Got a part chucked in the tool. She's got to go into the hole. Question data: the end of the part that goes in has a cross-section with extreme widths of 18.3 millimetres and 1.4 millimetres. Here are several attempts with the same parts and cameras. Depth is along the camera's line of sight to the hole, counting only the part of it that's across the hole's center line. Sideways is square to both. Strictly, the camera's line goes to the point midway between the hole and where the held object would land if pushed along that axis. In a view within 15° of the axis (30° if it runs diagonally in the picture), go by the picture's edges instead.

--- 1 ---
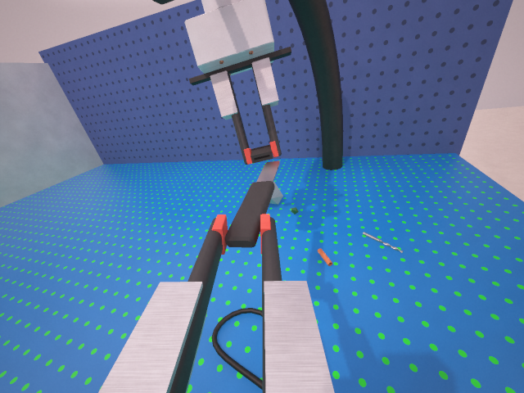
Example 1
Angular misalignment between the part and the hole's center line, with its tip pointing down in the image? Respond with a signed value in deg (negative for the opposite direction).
-12
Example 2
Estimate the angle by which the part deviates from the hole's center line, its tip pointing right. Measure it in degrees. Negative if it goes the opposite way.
+13
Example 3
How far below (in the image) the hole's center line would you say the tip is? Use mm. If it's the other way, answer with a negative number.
+4.4
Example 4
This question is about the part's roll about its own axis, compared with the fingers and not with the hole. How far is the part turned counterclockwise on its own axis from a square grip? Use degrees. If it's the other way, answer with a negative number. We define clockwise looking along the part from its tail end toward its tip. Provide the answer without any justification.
+13
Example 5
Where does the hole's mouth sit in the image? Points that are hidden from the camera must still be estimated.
[261, 157]

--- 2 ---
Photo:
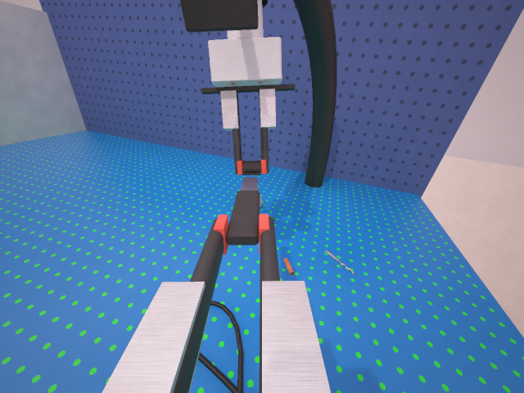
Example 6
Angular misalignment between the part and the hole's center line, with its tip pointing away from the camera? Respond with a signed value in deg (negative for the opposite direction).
0
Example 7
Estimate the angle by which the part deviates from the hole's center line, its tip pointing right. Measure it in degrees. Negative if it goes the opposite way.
0
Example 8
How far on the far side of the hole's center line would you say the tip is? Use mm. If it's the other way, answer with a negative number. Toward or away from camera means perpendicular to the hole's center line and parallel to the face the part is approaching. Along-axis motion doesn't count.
0.0
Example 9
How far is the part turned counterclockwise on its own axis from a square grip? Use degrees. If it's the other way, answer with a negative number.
0
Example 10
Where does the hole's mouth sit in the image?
[251, 171]

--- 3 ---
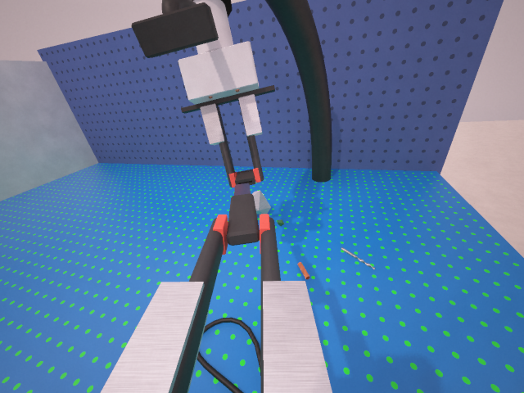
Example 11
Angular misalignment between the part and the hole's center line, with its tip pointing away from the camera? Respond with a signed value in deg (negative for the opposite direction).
+5
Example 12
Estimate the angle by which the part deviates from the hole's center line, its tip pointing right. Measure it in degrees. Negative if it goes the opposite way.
-4
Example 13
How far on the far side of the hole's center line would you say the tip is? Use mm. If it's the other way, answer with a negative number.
-0.9
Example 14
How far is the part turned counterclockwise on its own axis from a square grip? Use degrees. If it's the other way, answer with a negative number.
+5
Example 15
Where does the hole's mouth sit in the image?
[245, 182]

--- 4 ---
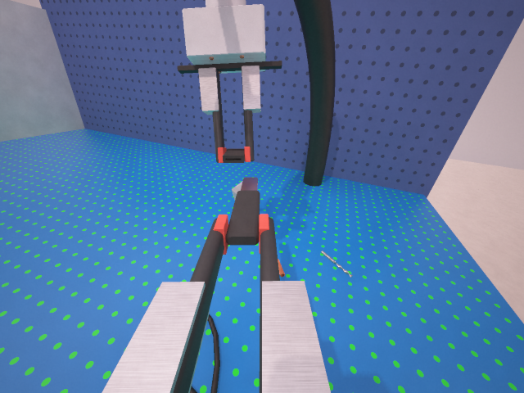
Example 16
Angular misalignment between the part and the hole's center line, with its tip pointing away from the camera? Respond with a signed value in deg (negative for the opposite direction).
0
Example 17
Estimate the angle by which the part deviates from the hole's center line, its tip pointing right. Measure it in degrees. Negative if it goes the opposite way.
-1
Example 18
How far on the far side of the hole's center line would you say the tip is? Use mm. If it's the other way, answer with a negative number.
+13.8
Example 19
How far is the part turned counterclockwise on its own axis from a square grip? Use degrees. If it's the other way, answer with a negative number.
0
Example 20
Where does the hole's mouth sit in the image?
[233, 159]

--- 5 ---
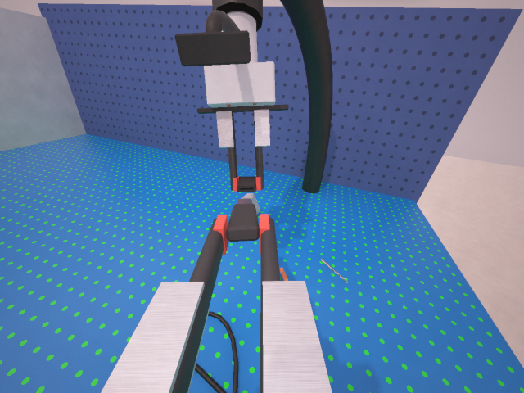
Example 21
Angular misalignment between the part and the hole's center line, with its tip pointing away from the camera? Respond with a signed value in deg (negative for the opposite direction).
+16
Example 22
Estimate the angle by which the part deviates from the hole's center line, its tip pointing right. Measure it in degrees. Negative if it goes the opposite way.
-1
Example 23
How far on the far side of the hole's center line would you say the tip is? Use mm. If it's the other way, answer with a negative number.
+3.4
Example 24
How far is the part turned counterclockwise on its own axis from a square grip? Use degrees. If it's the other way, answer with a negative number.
+1
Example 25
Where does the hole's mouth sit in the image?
[246, 188]
